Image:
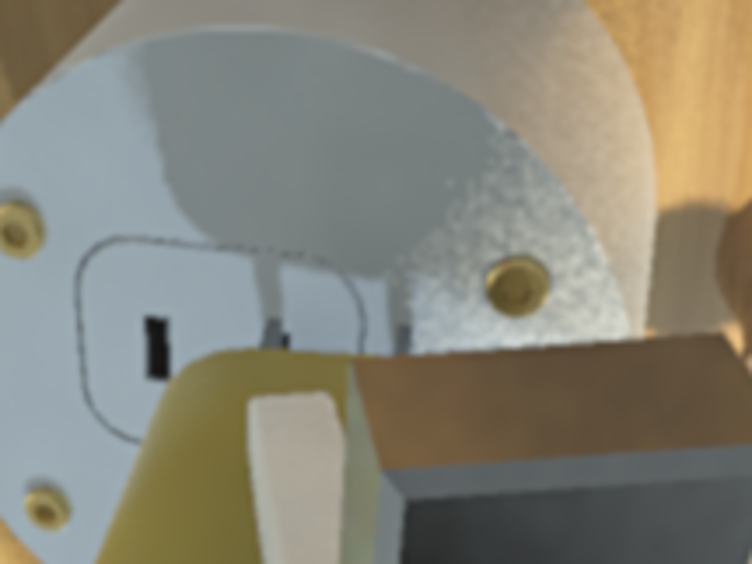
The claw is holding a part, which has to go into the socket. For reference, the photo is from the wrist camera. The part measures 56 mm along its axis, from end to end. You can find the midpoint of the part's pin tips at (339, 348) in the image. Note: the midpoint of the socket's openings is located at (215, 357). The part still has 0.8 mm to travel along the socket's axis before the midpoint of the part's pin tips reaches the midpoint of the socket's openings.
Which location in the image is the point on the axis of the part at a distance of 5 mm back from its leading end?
(332, 375)

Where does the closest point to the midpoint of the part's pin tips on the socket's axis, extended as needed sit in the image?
(213, 361)

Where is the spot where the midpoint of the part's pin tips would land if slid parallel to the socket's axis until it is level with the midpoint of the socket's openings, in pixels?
(340, 344)

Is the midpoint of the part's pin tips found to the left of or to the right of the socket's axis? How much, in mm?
10.9 mm right

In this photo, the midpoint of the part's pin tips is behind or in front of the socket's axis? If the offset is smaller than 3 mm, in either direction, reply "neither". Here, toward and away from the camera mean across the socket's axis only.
In front

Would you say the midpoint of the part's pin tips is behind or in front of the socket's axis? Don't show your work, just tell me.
In front

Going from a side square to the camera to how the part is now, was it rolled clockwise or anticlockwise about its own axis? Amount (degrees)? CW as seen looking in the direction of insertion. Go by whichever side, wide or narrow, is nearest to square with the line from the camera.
9.2° anticlockwise
